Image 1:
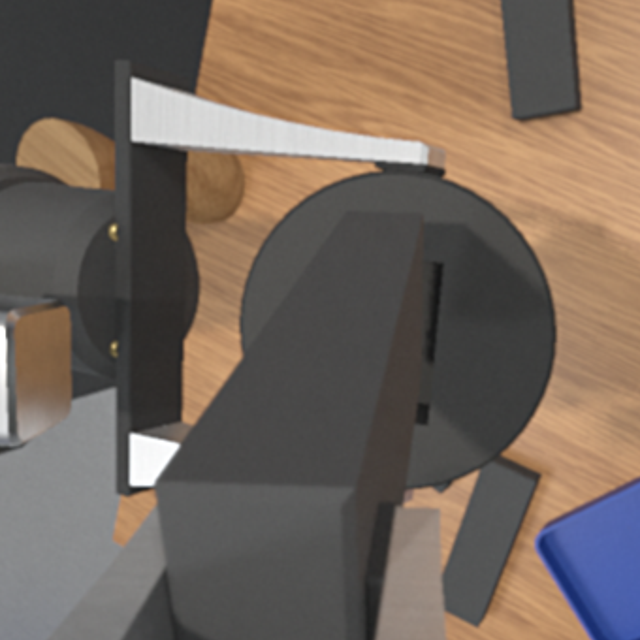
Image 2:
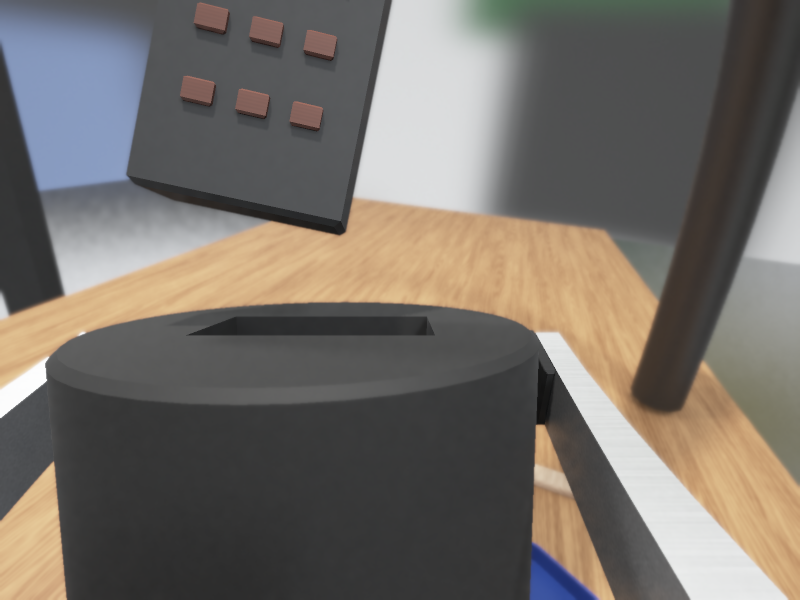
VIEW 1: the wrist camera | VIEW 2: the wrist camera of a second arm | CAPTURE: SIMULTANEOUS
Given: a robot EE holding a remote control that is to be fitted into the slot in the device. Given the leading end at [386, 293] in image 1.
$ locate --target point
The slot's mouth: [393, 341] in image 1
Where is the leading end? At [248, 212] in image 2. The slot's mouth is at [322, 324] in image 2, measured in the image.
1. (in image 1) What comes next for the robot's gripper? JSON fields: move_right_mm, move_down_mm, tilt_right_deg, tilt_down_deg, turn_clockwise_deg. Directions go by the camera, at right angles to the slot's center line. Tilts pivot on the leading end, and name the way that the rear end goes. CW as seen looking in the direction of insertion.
{"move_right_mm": -1.8, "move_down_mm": 13.5, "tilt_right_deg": -3, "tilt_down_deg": -12, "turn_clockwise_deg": 4}
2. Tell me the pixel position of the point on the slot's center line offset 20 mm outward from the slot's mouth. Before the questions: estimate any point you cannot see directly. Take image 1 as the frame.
[380, 353]
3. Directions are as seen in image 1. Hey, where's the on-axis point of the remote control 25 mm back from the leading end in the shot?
[374, 329]
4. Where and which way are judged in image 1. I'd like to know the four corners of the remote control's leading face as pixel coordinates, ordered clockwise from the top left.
[352, 215], [418, 217], [417, 365], [356, 363]
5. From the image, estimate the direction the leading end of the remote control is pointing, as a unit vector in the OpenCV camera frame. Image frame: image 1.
[0.02, -0.44, 0.90]
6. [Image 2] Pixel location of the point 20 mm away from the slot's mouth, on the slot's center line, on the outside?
[320, 218]
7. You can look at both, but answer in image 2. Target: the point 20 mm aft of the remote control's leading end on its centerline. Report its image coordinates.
[268, 106]
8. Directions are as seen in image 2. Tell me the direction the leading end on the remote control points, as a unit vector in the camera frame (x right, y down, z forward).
[-0.20, 0.98, 0.02]
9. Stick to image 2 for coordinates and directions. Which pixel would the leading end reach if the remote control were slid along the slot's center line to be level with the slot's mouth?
[252, 324]
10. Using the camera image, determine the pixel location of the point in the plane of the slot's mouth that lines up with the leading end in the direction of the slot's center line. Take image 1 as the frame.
[399, 287]
